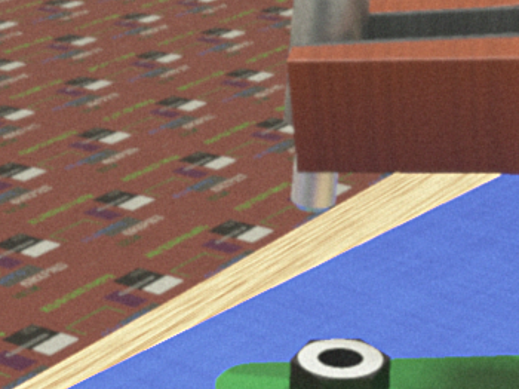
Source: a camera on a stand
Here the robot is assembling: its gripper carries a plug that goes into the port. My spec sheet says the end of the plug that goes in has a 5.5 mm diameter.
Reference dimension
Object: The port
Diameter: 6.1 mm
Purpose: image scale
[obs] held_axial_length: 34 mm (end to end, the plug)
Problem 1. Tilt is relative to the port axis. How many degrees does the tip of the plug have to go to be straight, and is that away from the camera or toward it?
2°, away from the camera
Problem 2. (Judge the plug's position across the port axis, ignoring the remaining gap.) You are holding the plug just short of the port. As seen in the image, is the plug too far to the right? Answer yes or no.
No
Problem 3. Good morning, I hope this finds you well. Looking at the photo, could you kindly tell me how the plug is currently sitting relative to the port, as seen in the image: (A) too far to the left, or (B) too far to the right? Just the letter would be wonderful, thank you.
A
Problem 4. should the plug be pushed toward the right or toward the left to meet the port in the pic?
toward the right
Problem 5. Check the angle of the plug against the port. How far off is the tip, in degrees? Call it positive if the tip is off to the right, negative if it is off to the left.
-4°
